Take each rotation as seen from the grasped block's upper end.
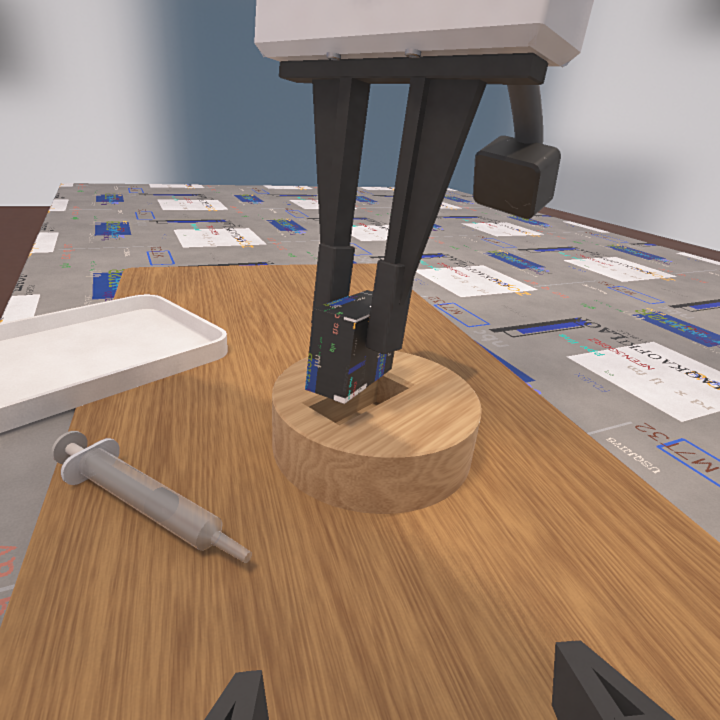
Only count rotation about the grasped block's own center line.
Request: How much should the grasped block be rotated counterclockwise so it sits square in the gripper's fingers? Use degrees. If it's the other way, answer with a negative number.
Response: -15.3
